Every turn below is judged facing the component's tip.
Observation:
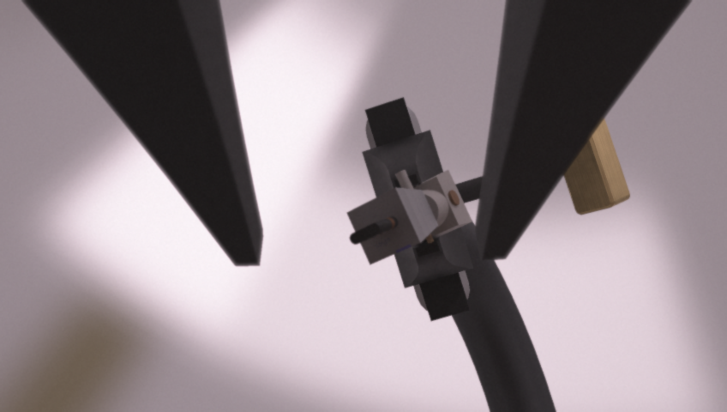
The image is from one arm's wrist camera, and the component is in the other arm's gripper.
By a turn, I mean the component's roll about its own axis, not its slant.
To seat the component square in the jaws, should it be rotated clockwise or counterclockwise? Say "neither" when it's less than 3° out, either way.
Clockwise

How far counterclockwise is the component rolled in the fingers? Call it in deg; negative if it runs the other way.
+8
